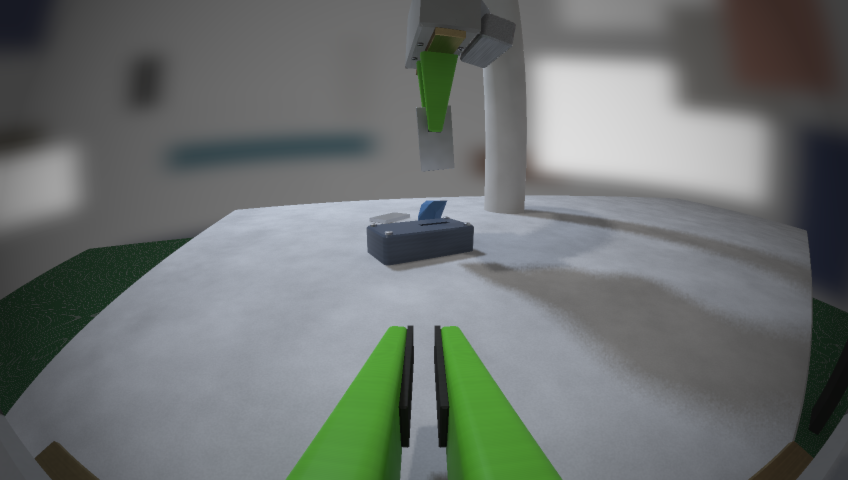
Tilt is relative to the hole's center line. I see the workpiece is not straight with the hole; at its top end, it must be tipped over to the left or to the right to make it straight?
It must be tipped to the right.
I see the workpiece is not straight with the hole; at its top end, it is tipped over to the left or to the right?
It is tipped to the left.
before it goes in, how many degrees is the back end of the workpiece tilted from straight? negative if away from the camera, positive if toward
+11°
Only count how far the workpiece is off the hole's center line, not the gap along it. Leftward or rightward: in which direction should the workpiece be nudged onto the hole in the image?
Leftward
